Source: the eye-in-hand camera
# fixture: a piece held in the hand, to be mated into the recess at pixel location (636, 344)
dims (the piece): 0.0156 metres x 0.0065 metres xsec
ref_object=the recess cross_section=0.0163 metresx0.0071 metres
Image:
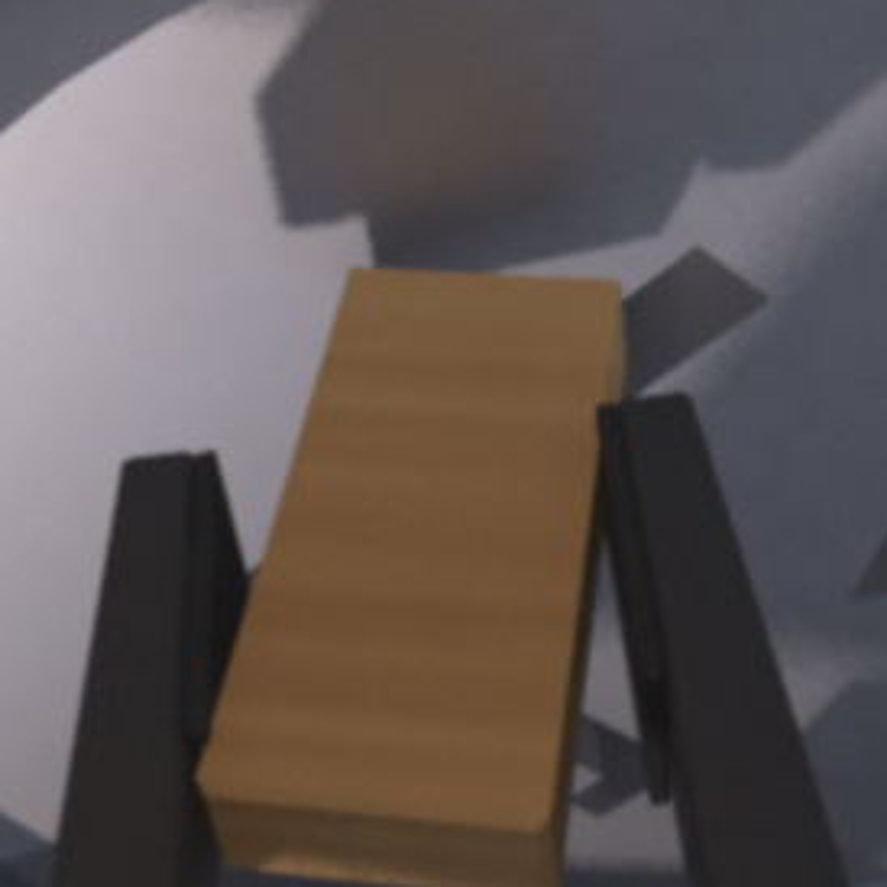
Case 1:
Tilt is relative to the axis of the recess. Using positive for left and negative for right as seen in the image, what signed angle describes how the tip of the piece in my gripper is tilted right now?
-14°
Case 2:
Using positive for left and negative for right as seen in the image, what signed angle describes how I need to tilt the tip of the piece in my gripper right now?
14°
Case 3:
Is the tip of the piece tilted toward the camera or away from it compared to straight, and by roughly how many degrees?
Away from the camera, 3°
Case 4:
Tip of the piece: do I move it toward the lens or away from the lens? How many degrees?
Toward the lens, 3°
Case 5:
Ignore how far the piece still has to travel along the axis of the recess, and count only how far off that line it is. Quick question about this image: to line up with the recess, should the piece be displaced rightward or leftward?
It should be displaced rightward.
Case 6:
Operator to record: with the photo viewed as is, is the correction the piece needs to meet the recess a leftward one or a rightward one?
Rightward
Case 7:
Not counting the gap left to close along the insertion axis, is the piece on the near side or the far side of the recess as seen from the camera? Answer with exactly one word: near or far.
near
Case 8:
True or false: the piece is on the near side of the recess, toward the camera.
True
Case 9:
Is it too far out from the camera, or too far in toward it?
Too far in toward the camera, 9.3 mm.
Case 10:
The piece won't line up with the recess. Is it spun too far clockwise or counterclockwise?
It's spun 40° too far clockwise.
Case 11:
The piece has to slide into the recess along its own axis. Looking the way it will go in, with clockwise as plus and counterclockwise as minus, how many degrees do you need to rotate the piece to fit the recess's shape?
-40°
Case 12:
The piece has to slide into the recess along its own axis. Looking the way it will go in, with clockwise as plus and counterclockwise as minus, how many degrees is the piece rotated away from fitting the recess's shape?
+40°
